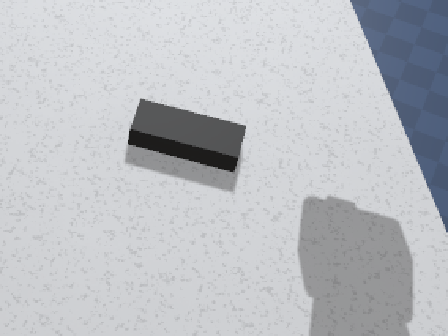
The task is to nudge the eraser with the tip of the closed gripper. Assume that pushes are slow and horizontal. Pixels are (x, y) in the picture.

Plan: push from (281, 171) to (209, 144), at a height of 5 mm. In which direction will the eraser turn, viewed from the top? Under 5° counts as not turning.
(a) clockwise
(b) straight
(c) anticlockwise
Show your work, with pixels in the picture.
In the picture, it goes mostly left.
The center of mass is at (186, 135).
The push's line passes through the center of mass.
Pushing left, through the center of mass, slides it with almost no turn.
Answer: b
